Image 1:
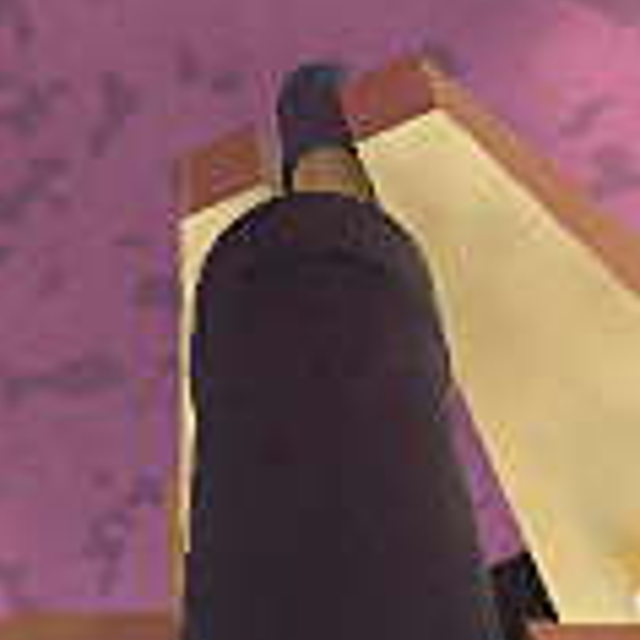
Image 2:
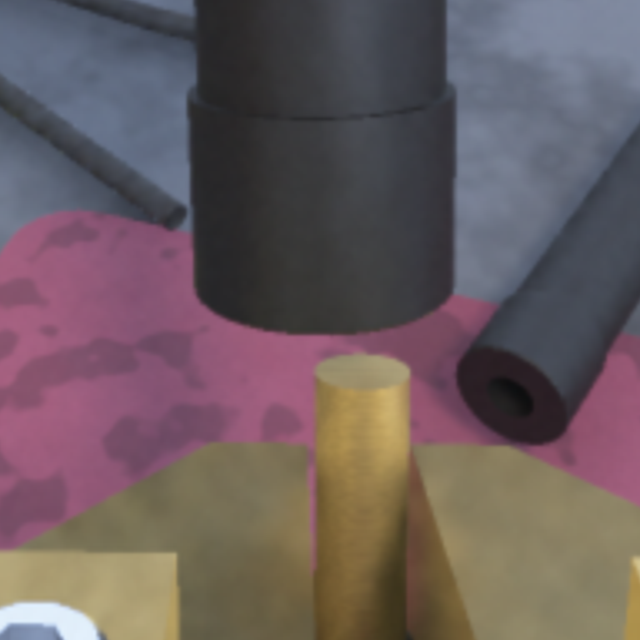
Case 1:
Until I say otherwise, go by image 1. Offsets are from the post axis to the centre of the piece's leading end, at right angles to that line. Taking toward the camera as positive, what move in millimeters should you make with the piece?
2 mm
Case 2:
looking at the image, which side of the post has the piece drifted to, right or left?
left
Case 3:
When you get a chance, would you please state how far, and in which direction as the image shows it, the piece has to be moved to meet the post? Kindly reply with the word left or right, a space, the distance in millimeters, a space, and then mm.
right 2 mm
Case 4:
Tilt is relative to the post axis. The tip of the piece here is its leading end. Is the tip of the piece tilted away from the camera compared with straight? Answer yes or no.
no
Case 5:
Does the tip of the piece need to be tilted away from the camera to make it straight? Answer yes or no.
yes
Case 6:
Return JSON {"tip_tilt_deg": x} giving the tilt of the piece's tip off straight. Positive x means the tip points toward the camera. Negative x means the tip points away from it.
{"tip_tilt_deg": 3}
